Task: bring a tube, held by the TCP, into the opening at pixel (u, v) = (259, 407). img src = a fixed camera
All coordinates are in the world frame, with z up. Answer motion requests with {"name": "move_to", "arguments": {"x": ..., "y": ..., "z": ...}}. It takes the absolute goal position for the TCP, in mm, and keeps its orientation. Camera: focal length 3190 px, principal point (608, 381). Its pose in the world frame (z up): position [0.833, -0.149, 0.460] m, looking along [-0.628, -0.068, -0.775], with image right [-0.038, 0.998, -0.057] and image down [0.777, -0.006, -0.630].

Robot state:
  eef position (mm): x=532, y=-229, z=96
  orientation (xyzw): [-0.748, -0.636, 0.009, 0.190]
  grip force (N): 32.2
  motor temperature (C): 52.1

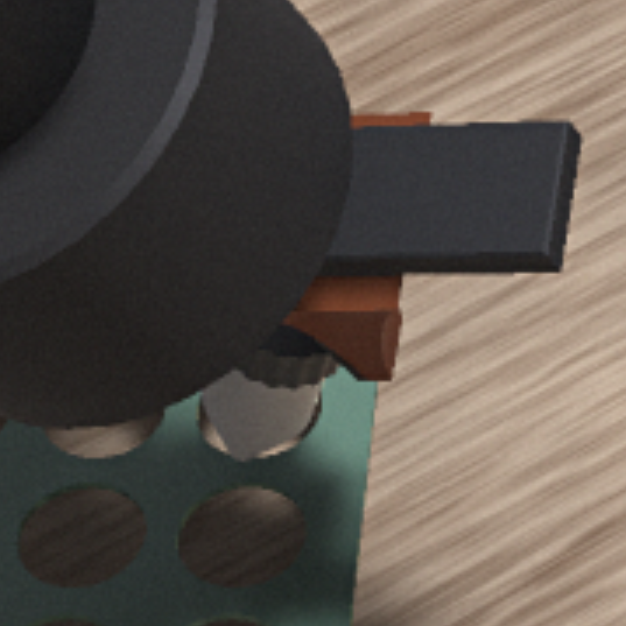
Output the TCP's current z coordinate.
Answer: 96
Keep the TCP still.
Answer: {"name": "move_to", "arguments": {"x": 532, "y": -229, "z": 96}}
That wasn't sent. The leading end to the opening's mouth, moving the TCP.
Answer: {"name": "move_to", "arguments": {"x": 521, "y": -228, "z": 92}}
